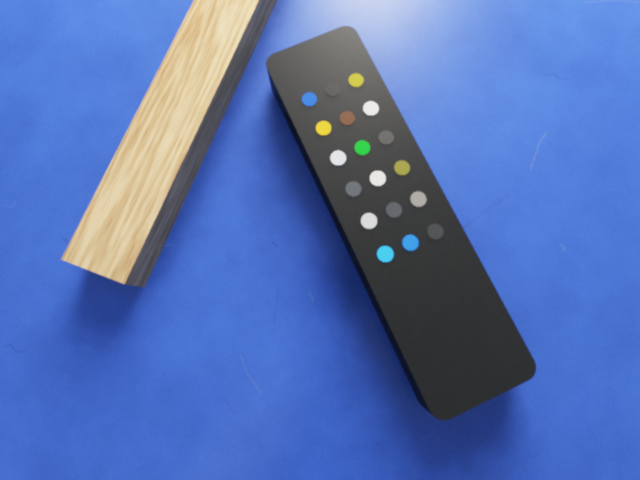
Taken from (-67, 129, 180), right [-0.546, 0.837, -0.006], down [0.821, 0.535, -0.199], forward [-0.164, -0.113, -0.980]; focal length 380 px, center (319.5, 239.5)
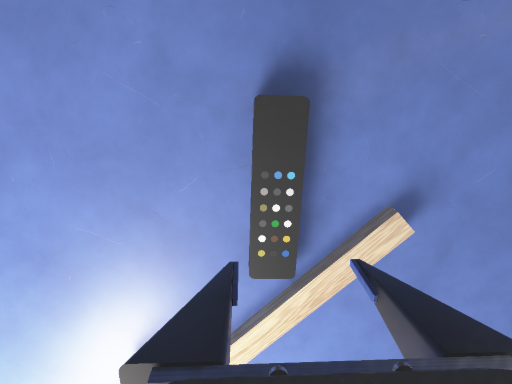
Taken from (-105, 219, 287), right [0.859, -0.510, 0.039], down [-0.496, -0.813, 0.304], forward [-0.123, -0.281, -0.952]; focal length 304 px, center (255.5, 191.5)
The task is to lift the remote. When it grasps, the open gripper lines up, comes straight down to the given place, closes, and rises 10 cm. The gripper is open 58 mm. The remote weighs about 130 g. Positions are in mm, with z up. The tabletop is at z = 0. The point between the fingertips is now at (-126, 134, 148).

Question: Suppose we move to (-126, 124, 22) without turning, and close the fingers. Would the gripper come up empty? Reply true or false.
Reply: true

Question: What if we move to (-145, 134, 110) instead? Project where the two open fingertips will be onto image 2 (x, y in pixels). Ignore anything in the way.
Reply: (213, 246) and (303, 245)

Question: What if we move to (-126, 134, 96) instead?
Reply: (239, 223) and (324, 221)
